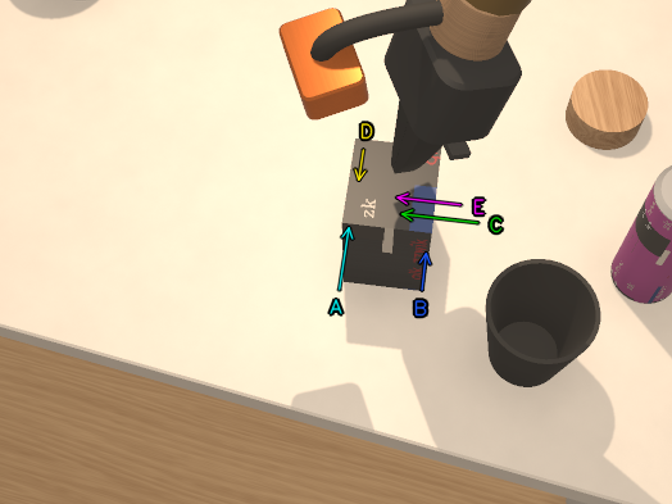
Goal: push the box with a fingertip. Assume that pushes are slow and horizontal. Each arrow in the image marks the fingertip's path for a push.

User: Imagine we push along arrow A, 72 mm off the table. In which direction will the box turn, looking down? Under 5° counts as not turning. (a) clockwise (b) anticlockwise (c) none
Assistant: a

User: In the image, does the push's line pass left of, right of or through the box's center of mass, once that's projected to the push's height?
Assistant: Left of it

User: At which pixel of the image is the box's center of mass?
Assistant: [390, 217]

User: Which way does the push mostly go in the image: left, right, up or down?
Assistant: up

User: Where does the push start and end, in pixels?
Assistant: From [339, 289] to [348, 227]
